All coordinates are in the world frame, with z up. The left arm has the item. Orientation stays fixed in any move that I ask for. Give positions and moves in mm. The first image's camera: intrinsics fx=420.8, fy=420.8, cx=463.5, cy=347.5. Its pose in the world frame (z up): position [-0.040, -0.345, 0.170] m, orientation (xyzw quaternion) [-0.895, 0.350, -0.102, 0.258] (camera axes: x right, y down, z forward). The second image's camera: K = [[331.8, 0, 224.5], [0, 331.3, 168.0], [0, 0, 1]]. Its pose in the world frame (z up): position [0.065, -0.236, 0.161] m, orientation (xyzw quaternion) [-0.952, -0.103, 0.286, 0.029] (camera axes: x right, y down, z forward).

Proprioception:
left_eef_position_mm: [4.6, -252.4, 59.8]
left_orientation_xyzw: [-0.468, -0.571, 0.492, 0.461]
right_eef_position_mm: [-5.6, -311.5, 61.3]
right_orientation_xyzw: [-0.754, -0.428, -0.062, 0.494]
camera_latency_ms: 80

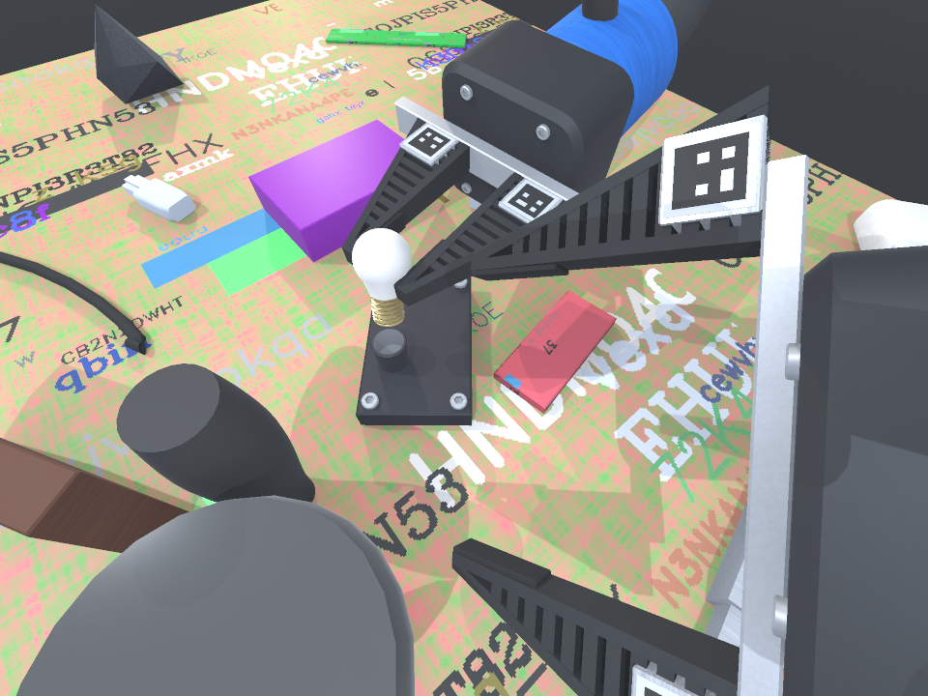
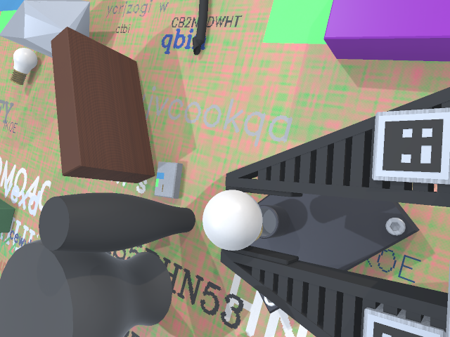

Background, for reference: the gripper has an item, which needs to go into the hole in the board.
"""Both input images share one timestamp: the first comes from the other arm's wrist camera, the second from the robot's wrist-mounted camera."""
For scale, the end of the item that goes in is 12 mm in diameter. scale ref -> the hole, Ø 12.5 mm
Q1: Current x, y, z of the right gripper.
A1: [-5.6, -311.5, 61.3]
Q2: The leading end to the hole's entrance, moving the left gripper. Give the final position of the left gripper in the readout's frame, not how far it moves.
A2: [2.7, -250.7, 43.7]
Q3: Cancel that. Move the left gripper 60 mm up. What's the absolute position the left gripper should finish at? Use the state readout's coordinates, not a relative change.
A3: [4.6, -252.4, 119.8]
